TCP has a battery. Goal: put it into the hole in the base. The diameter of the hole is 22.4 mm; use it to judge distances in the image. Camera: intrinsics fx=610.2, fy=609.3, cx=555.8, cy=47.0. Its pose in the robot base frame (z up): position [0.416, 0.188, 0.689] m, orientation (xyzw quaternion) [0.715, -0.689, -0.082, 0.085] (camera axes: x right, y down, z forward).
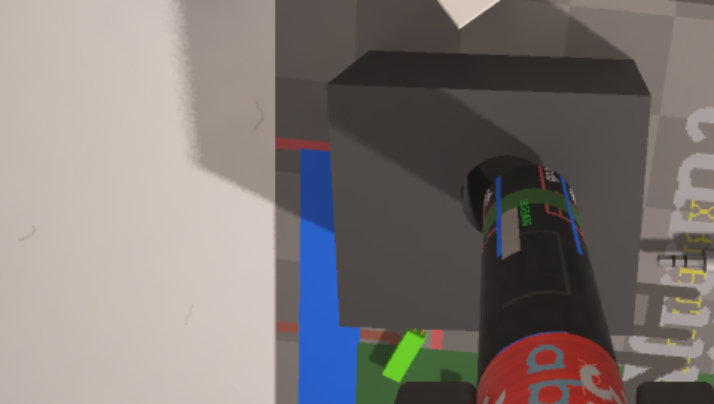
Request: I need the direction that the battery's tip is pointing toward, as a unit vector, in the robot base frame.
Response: [0.00, 0.10, -1.00]
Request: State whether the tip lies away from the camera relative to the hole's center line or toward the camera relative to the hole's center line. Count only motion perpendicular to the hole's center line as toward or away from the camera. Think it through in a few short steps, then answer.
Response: Tip at (529, 206), hole at (507, 198)
Gap along the axis ≈ 5.2 mm
Pushed straight in, it lands at (530, 195)
Its miss has a component of 5.8 px toward the camera
Scale that way ≈ 3.82 px/mm
Offset = 5.8 / 3.82 = 1.5 mm
=> toward
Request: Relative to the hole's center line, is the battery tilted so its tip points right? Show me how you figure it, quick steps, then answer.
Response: Tip at (529, 206)
50 mm back along its center line: (547, 369)
If it were straight, that would be at (514, 368)
The difference has a component of 32.5 px right
At about 6.62 px/mm, that's 32.5 / 6.62 = 4.9 mm
Its tail end leans asin(4.9 / 50) = 6° that way, so its tip points left
=> no
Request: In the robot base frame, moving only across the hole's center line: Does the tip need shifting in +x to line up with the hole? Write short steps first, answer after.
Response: Move right ≈ -5.3 mm, along [-0.09, -1.00, 0.00]
Move away from the camera ≈ 1.5 mm, along [-1.00, 0.09, 0.00]
x: -5.3 × -0.09 + 1.5 × -1.0 = -1.0 mm
=> no
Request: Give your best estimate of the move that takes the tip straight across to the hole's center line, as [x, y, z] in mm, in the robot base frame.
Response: [-1.0, 5.4, 0.0]
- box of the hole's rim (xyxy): [461, 155, 554, 240]
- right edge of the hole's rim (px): (553, 204)
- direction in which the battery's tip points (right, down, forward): [-0.10, -0.24, 0.97]
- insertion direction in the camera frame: [0.00, -0.23, 0.97]
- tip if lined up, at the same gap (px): (505, 209)
